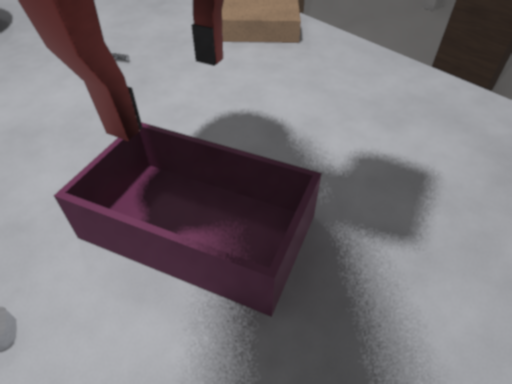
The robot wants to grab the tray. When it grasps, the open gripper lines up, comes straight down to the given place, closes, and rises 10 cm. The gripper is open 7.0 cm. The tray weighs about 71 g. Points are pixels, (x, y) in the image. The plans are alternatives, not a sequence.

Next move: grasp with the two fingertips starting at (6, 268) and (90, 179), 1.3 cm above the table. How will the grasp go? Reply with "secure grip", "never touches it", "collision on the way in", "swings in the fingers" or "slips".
never touches it

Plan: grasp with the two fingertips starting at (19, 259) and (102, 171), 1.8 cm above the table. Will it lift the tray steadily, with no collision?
No

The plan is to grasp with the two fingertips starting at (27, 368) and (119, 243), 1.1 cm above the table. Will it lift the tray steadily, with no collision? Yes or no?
No

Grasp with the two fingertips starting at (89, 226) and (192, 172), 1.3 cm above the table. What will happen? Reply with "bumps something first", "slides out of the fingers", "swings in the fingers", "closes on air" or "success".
bumps something first

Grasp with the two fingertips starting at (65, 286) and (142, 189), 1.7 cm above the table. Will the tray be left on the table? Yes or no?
No

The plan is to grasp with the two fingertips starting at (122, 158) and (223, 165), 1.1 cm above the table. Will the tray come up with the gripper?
No
